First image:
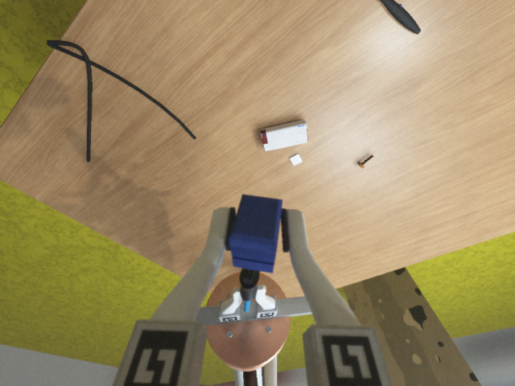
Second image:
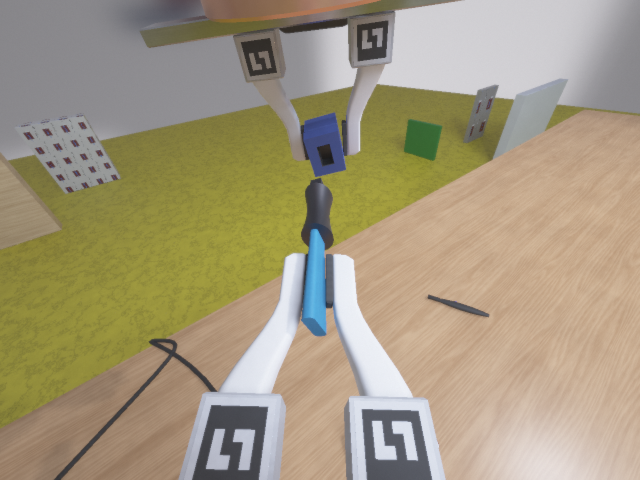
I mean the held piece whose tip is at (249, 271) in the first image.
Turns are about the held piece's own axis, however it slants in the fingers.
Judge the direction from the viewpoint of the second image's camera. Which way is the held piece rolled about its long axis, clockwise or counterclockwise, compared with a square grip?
Counterclockwise

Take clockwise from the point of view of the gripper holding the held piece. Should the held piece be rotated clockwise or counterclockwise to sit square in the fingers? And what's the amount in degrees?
20 degrees clockwise

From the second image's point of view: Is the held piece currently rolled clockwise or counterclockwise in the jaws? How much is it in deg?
20 degrees counterclockwise

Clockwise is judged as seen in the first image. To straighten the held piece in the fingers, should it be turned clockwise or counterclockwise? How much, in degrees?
20 degrees counterclockwise
